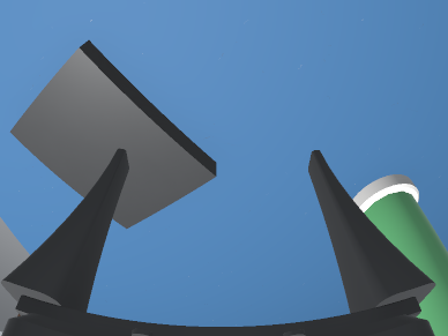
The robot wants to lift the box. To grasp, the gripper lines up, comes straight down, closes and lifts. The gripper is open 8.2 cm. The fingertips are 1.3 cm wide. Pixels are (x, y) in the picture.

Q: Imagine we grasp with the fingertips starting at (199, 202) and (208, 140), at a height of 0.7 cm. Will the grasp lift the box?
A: No
